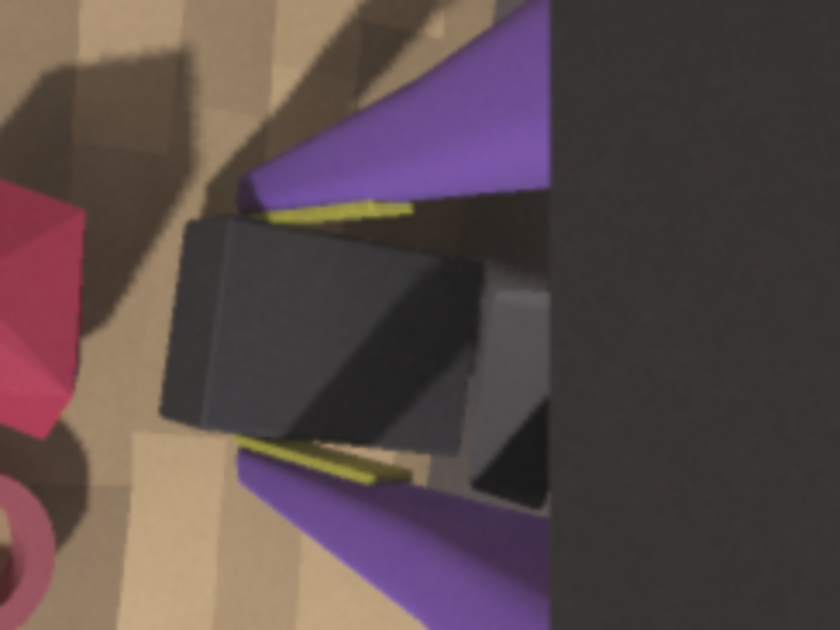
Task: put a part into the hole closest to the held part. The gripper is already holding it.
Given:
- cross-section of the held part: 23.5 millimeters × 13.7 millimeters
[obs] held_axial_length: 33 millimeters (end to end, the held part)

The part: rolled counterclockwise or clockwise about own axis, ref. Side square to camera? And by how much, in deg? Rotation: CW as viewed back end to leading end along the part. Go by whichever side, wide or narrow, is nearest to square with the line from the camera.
1 degree counterclockwise
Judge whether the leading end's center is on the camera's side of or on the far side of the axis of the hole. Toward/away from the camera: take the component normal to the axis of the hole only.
far side
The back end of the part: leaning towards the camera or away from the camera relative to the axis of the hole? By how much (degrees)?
0 degrees
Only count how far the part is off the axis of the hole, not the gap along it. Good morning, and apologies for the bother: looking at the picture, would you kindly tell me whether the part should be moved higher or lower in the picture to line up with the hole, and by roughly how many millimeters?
Lower, by 3 mm
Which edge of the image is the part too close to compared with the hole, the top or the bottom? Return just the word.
top
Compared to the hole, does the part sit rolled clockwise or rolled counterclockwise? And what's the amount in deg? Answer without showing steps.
2 degrees counterclockwise
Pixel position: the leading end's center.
(440, 355)
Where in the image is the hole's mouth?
(518, 395)
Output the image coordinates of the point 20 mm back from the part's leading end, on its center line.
(296, 334)
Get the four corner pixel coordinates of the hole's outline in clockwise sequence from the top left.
(495, 289), (575, 294), (545, 513), (467, 488)
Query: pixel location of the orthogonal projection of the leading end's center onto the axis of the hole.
(469, 389)
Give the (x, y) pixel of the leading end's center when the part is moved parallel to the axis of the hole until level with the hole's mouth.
(488, 362)
